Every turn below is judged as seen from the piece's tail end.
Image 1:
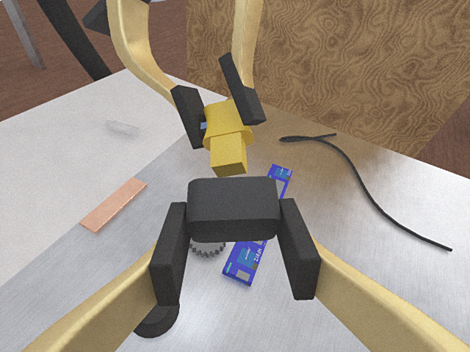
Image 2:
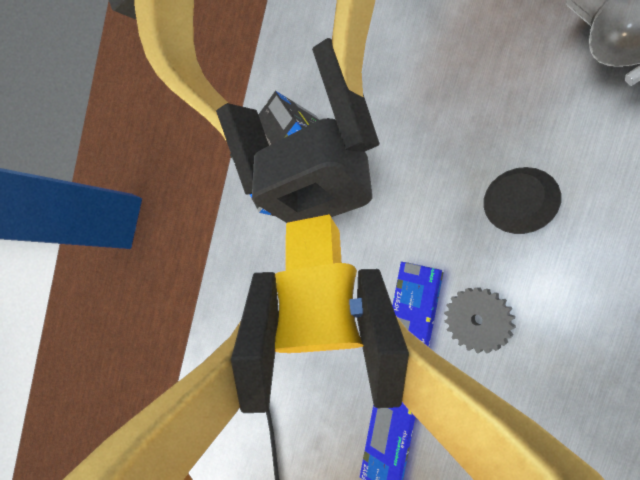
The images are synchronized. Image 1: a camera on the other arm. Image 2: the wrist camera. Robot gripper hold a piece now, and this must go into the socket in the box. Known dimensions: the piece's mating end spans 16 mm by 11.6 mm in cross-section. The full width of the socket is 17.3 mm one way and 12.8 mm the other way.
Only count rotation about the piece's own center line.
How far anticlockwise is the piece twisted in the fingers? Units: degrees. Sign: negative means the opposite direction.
19
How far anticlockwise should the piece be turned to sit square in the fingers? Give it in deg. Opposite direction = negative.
-19
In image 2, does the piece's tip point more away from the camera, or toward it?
Away
